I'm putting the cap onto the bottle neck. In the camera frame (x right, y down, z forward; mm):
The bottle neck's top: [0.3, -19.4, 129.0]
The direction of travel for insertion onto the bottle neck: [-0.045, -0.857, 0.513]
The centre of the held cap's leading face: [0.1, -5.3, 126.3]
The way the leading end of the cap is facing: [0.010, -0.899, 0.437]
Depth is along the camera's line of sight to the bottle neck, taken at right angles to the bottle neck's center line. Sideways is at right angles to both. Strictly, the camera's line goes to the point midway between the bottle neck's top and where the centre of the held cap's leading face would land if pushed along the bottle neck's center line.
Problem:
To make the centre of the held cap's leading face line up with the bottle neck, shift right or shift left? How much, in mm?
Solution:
1 mm right
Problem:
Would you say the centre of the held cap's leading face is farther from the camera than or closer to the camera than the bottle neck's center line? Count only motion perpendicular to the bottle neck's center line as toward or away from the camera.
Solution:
Farther
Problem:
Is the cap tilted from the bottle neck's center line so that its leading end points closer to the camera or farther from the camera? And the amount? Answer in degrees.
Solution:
5° closer
